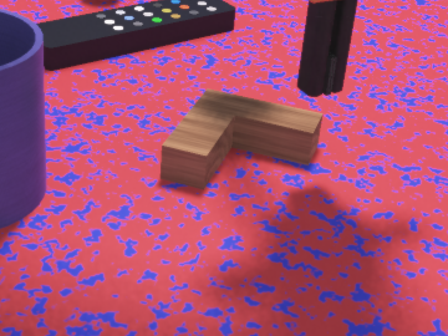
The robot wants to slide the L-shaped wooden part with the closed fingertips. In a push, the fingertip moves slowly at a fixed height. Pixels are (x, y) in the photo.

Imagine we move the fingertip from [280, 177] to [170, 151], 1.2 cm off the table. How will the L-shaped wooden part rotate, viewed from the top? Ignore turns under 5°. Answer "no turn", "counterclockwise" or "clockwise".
clockwise

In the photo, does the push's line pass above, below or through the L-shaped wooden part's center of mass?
Below it

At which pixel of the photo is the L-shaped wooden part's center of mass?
[233, 134]
